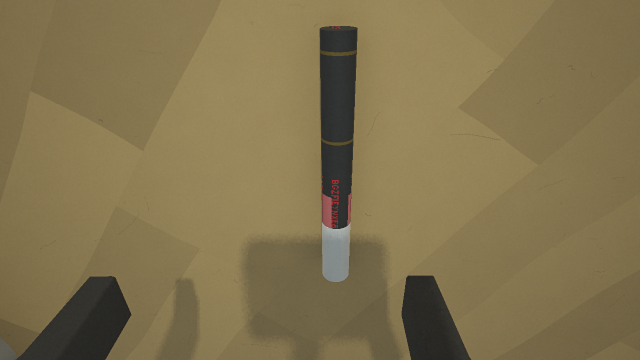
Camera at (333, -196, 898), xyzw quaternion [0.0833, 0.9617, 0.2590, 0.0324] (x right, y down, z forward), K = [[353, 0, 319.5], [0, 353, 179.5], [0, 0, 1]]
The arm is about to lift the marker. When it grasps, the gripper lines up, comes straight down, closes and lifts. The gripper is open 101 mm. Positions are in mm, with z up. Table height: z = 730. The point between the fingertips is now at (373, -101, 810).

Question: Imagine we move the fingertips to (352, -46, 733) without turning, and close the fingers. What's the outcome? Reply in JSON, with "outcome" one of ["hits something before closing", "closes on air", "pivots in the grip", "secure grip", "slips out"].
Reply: {"outcome": "secure grip"}

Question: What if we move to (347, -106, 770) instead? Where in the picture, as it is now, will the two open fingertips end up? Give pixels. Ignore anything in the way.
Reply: (218, 211) and (446, 210)

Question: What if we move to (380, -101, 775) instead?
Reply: (149, 236) and (373, 234)

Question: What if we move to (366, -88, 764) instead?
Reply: (196, 239) and (401, 238)

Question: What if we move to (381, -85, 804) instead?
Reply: (131, 315) and (381, 315)

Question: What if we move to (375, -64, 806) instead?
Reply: (165, 350) and (403, 351)

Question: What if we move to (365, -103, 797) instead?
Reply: (159, 264) and (418, 263)

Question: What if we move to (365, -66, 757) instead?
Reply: (215, 262) and (403, 261)
